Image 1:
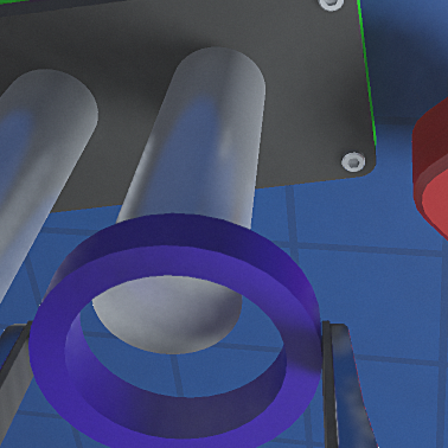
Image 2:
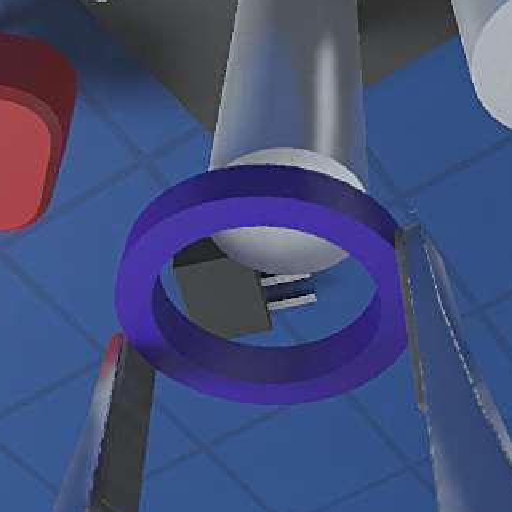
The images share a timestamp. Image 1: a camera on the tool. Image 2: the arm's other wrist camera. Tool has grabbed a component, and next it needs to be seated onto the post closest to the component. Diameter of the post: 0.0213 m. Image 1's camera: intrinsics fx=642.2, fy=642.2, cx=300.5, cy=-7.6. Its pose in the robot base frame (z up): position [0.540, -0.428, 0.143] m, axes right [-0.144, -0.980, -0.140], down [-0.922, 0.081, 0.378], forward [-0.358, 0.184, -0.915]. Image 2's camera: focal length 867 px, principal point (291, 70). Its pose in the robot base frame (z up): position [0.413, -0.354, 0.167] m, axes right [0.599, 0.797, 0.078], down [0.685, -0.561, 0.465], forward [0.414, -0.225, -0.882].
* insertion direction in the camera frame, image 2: [0.03, -0.54, 0.84]
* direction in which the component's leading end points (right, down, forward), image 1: [0.00, -0.35, 0.94]
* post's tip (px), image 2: (286, 214)
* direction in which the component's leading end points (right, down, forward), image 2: [0.03, -0.55, 0.83]

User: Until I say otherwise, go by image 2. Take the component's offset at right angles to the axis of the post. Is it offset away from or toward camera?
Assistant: Away

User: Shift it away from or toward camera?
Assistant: Toward
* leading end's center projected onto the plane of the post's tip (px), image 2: (271, 238)
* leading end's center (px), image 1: (184, 323)
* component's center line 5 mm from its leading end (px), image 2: (266, 305)
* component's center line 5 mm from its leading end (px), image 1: (177, 356)
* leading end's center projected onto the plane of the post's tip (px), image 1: (191, 285)
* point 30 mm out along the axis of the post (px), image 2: (275, 423)
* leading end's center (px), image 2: (268, 274)

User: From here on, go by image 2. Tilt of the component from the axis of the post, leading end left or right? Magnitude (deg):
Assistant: 0°
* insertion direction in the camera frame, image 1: [0.00, -0.36, 0.93]
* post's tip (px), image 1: (167, 299)

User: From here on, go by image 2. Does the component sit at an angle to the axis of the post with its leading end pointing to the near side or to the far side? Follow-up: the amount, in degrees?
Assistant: near side, 1°

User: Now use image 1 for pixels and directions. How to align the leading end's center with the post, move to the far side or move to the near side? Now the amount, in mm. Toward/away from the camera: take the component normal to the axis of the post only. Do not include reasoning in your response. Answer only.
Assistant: far side, 3.5 mm
